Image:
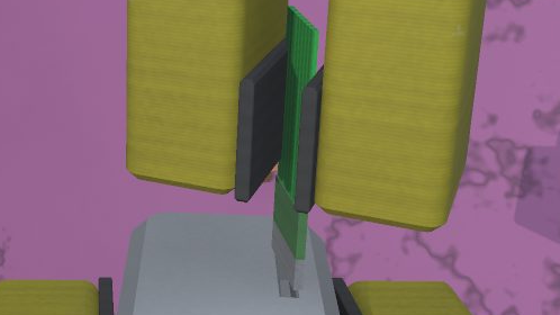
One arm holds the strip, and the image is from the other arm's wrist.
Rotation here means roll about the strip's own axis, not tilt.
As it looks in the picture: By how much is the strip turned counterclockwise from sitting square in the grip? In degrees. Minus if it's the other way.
+29

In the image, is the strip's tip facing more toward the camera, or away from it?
Away

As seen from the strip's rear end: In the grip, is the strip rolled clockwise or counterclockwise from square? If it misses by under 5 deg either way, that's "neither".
Counterclockwise
